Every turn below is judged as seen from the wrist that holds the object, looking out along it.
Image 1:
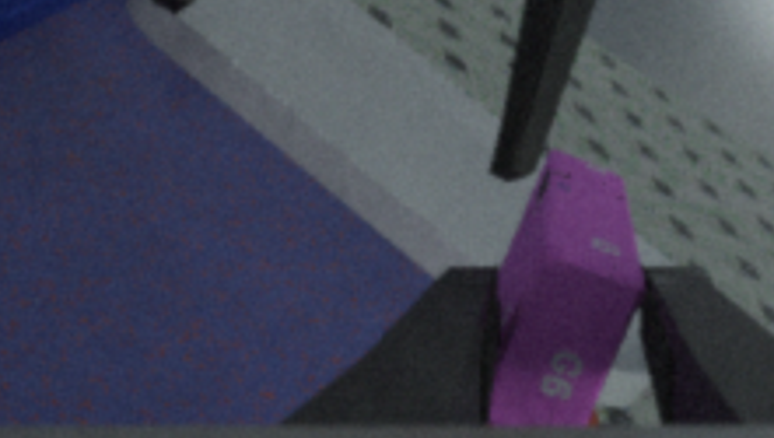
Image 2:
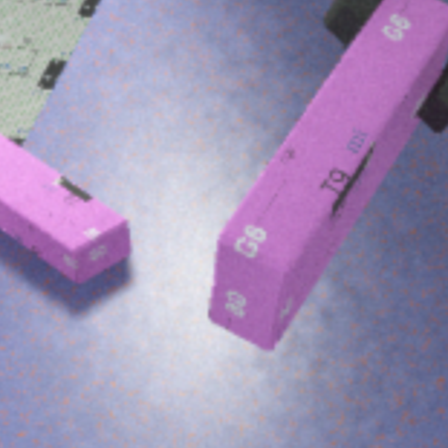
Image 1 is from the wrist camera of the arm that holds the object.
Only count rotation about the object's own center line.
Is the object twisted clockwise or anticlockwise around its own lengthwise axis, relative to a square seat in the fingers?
Clockwise
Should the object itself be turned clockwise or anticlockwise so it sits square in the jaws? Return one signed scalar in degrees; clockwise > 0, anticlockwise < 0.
-22
